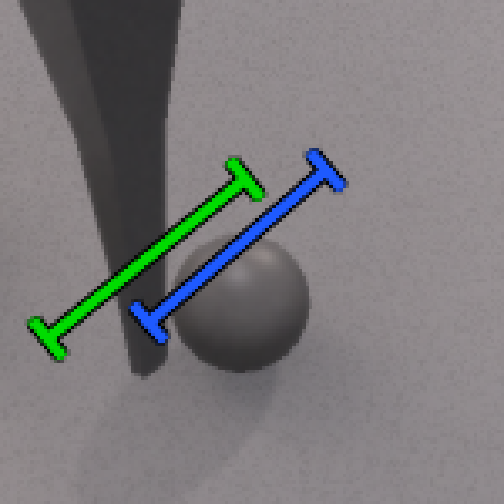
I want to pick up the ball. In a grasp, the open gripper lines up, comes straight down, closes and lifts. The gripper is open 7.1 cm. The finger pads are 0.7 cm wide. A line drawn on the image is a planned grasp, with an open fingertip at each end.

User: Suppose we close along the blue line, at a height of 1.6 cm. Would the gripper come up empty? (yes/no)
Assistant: yes
